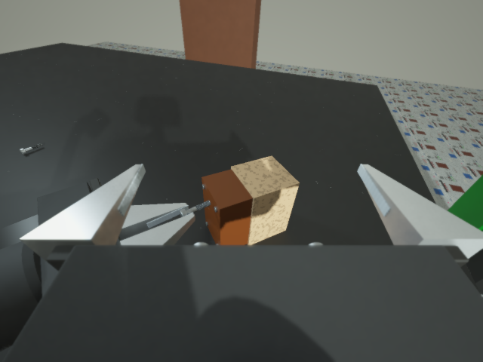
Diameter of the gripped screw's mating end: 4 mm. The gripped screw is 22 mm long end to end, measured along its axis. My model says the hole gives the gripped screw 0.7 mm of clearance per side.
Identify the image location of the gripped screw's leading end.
(209,202)
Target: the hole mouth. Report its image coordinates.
(208,205)
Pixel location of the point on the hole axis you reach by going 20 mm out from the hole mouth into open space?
(183,213)
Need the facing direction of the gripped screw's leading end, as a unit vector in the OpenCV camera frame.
[0.81, -0.36, 0.46]
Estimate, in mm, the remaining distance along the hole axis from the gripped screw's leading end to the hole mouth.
1.8 mm
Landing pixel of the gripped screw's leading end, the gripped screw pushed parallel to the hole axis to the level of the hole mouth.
(211,201)
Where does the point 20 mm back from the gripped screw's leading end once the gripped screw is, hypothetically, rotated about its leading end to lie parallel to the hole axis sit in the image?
(182,211)
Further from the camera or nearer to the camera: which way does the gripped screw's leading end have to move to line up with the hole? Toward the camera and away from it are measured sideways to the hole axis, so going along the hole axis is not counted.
further
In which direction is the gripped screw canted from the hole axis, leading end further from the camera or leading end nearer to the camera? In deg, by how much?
Hard to tell from this view: probably between 11 deg nearer and 31 deg further. A closer look or another angle would help.
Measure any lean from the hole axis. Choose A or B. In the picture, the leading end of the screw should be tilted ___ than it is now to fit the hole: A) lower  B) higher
A
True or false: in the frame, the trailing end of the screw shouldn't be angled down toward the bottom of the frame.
True
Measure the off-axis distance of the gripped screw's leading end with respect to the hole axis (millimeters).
17.0 mm
